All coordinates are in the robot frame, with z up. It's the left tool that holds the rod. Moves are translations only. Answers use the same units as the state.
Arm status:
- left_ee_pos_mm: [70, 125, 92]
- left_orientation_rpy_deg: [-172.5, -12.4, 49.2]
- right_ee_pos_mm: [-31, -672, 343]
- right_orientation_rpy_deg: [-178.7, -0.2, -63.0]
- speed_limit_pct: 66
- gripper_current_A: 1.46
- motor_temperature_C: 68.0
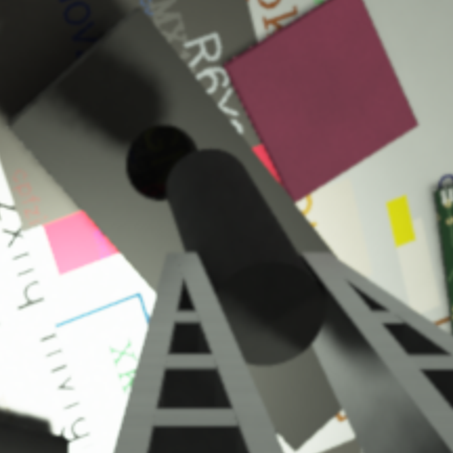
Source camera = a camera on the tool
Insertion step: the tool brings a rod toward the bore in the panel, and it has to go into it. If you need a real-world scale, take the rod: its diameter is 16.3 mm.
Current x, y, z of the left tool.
[70, 125, 92]
